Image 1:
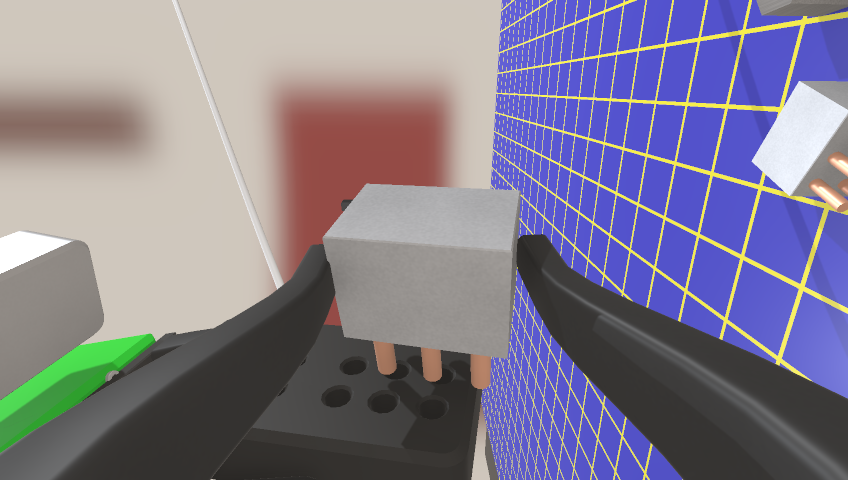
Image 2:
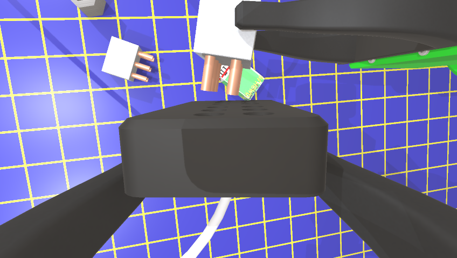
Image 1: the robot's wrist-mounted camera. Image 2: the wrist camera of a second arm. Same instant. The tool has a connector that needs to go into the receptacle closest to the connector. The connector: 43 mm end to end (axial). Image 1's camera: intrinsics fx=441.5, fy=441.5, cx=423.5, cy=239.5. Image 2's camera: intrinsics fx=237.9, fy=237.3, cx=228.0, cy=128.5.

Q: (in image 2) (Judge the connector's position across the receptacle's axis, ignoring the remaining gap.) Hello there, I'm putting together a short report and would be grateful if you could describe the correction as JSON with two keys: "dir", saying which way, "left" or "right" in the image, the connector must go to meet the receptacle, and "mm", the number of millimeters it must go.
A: {"dir": "right", "mm": 7.1}
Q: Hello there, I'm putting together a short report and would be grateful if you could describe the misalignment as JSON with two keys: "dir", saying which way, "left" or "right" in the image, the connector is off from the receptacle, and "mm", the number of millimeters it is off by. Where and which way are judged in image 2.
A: {"dir": "left", "mm": 7.1}
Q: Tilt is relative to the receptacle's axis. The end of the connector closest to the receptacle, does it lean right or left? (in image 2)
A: It leans left.
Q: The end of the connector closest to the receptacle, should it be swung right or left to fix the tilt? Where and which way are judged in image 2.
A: It should be swung right.
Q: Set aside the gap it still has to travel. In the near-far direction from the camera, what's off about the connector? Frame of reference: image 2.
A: It's too far from the camera.
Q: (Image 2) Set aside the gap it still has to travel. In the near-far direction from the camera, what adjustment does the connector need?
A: Move it nearer the camera.
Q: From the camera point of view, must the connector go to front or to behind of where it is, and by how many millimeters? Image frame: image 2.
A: To front, 11.4 mm
